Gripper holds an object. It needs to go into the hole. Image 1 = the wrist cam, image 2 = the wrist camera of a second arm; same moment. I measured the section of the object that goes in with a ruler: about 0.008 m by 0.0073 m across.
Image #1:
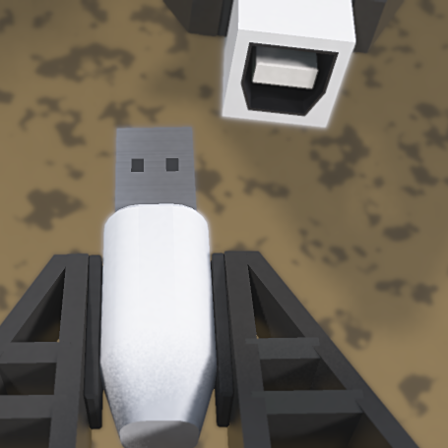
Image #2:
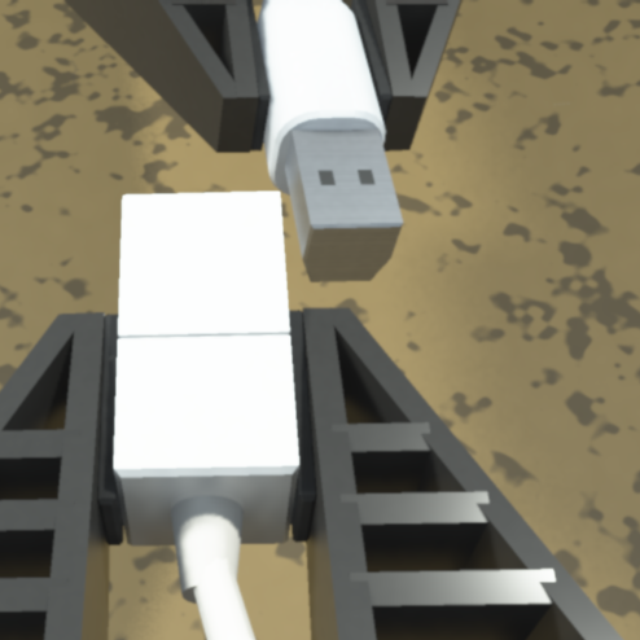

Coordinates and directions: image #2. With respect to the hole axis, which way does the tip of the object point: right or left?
Right
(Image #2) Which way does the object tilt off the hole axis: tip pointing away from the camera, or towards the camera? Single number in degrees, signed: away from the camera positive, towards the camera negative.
-1
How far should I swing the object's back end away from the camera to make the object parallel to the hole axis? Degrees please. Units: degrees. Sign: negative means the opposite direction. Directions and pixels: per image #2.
-1
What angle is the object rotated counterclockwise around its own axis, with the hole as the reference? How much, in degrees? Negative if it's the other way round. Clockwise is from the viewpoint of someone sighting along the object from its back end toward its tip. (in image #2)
5
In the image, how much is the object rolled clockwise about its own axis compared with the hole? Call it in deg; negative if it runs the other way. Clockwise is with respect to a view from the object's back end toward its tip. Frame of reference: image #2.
-5
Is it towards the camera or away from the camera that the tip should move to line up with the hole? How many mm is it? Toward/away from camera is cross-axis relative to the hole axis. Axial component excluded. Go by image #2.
8.4 mm towards
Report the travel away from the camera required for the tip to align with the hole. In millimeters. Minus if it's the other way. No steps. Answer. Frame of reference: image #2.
-8.4
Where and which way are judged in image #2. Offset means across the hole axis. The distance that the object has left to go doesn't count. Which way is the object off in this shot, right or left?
It's off to the right.
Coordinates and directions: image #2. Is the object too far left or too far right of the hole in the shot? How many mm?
Right, 12.1 mm
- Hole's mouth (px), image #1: (284, 81)
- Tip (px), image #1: (154, 150)
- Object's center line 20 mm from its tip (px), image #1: (157, 301)
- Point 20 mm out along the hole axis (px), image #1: (289, 225)
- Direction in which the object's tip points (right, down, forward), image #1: [-0.01, -0.86, 0.52]
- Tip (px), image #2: (349, 255)
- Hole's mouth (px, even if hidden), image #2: (202, 243)
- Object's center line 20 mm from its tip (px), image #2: (314, 101)
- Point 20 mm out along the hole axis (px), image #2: (198, 73)
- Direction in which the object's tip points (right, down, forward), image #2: [0.08, 0.85, -0.51]
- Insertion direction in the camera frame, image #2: [0.00, 0.87, -0.50]
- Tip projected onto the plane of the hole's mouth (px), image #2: (353, 297)
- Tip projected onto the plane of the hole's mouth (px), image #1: (157, 121)
